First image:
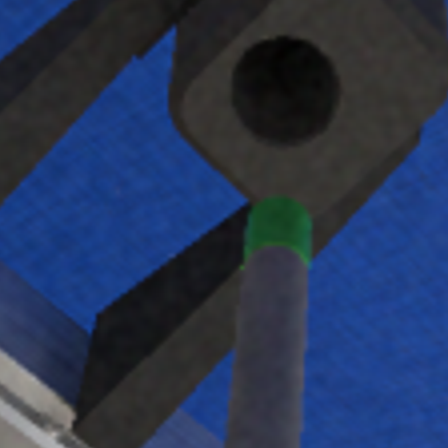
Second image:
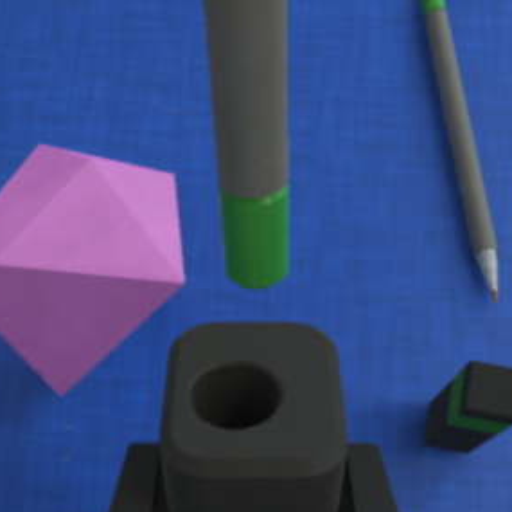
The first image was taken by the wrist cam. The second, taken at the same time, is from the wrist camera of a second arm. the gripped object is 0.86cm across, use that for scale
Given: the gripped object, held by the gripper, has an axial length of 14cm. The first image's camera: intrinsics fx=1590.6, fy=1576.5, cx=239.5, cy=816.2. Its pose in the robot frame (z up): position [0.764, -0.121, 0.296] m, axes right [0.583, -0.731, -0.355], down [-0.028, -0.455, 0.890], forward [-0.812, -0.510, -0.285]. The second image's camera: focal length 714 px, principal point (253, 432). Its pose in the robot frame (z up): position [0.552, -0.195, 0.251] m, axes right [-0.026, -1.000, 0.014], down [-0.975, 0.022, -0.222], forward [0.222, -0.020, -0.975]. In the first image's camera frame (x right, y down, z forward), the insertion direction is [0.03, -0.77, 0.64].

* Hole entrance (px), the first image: (283, 92)
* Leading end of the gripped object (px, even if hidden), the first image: (279, 222)
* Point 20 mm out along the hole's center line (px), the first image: (281, 161)
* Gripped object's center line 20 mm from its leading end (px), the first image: (273, 300)
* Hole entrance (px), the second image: (234, 393)
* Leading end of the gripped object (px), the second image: (256, 274)
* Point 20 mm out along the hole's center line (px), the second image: (232, 297)
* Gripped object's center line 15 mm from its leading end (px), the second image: (252, 172)
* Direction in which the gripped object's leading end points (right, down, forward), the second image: [0.04, 0.67, 0.74]
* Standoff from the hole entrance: 26.7 mm
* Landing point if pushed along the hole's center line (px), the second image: (256, 409)
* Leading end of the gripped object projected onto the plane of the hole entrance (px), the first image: (281, 127)

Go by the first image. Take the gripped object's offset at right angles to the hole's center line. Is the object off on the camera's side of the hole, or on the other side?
the other side

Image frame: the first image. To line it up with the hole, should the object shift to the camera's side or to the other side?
the camera's side

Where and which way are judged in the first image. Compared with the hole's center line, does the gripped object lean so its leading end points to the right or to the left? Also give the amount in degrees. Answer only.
Right, 1°

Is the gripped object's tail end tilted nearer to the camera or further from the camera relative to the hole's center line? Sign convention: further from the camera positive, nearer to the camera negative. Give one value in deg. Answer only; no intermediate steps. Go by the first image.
-2

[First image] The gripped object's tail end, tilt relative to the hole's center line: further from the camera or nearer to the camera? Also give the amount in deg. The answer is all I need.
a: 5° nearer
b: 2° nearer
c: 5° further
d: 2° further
b

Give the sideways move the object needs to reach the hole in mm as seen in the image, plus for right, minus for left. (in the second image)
-3.5 mm

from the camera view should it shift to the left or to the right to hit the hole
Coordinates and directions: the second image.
to the left

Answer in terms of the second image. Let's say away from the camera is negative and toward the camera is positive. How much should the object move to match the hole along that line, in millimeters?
-3.8 mm

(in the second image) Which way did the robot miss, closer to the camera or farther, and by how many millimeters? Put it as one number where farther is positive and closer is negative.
-3.8 mm
